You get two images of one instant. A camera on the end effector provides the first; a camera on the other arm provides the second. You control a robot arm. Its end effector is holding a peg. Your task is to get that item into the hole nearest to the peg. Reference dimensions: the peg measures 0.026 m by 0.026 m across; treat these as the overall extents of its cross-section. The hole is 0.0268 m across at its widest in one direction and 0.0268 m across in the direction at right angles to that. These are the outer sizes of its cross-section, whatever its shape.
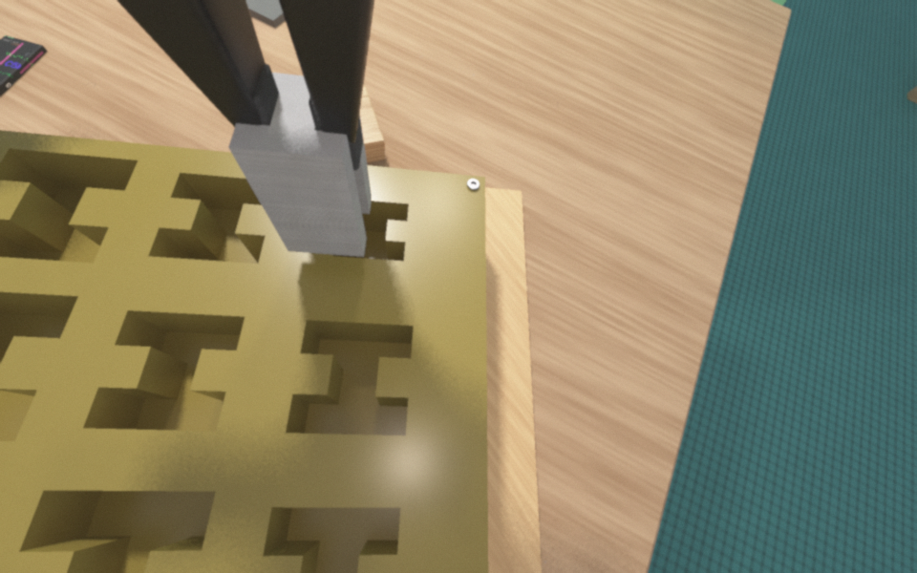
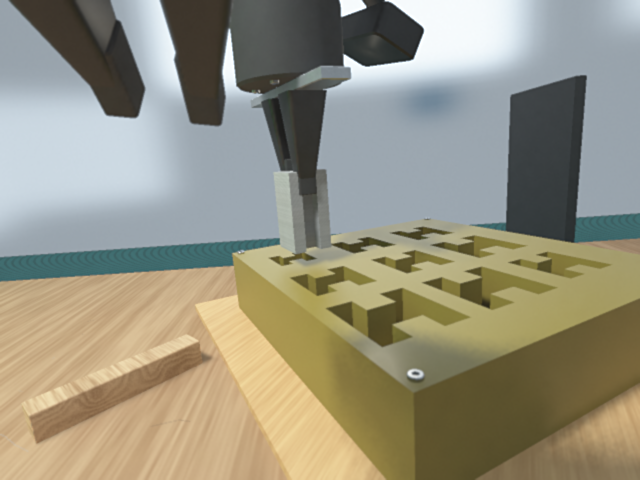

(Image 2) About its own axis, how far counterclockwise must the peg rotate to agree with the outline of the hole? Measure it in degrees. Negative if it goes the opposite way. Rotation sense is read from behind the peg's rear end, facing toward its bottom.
0.0
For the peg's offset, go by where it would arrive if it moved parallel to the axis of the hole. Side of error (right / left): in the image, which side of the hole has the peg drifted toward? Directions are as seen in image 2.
Right
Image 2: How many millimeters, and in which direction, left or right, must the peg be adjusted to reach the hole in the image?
9.6 mm, left
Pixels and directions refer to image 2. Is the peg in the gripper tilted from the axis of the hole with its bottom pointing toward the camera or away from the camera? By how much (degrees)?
0.1° away
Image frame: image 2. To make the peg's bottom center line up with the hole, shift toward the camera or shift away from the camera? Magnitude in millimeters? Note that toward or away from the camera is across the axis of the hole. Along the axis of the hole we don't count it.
10.4 mm away
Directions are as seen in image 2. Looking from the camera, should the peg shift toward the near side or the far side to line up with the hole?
Far side
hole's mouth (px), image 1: (372, 228)
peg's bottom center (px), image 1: (331, 222)
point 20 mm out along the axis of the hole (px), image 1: (367, 198)
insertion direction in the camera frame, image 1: [-0.13, 0.40, 0.91]
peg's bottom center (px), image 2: (305, 246)
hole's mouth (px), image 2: (292, 258)
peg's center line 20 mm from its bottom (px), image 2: (303, 217)
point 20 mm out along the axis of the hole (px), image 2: (289, 230)
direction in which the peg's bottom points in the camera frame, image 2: [0.07, 0.97, 0.22]
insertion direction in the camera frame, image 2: [0.07, 0.97, 0.22]
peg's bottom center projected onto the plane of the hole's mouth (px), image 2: (306, 261)
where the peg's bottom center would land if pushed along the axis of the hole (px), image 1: (336, 236)
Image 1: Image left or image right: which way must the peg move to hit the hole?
Image right
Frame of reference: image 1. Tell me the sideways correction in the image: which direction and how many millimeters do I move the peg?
Right, 14.2 mm
